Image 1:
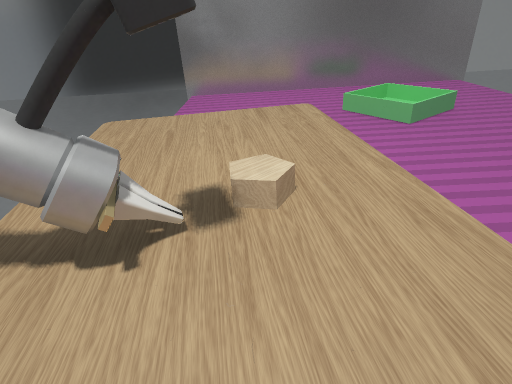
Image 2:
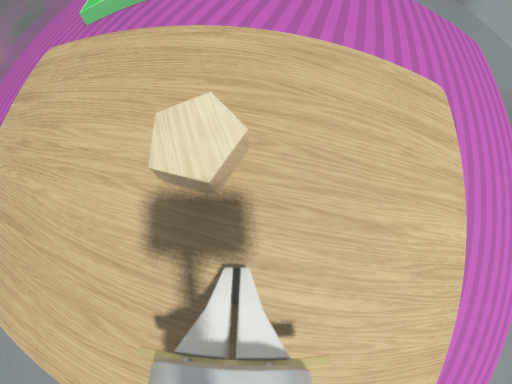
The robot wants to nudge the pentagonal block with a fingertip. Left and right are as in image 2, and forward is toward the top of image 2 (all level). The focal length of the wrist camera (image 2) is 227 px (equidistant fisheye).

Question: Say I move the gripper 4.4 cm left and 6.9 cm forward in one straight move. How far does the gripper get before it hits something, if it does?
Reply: About 6.2 cm

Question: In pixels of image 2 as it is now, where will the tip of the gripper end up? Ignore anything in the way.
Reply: (177, 165)

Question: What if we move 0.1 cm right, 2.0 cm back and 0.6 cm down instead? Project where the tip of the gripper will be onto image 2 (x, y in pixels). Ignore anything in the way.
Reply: (238, 298)
